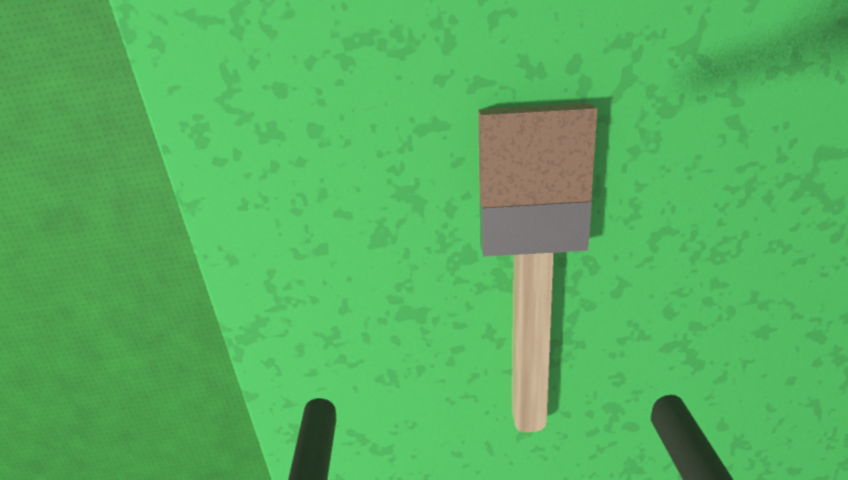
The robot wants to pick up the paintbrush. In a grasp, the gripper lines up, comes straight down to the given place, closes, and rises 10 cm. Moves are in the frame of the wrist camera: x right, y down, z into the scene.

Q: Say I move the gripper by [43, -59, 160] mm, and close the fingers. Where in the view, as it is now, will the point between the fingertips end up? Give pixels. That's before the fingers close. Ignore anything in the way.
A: [543, 201]

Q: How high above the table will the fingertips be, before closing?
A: 5 mm

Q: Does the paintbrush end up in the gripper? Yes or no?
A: Yes
